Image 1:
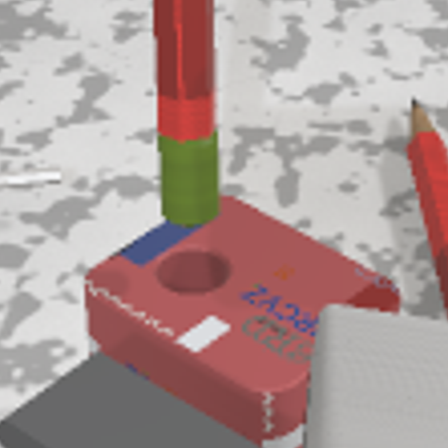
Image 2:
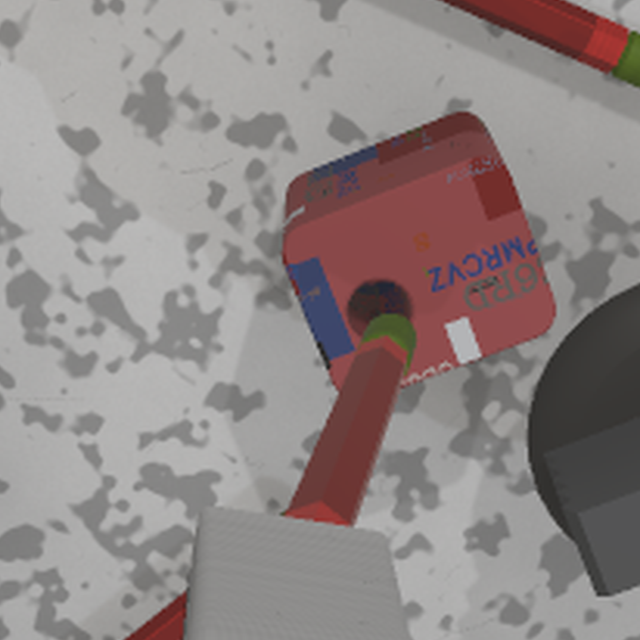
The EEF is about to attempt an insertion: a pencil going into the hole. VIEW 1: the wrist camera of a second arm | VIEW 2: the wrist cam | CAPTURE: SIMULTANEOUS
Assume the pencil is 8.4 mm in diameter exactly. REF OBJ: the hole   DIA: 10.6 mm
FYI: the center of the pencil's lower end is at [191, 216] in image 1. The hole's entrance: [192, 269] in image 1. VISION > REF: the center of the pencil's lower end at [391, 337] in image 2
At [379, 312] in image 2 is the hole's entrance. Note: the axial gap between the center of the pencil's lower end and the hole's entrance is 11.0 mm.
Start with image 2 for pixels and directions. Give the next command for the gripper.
Swing the pencil's rear end 7.9° right and 3.3° to the far side, pivoting on its leading end. Shift the pencil 1.4 mm left and 1.0 mm to the near side. Then guide it straight in.
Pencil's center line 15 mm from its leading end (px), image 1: [187, 121]
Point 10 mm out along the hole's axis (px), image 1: [191, 214]
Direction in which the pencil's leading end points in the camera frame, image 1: [-0.02, 0.82, 0.57]
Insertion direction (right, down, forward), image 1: [-0.06, 0.73, 0.68]
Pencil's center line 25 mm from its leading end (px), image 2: [373, 383]
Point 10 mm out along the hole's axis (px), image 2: [381, 330]
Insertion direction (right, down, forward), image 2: [0.03, -0.40, 0.92]
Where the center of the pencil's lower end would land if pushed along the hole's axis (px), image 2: [388, 317]
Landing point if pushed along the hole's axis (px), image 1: [191, 276]
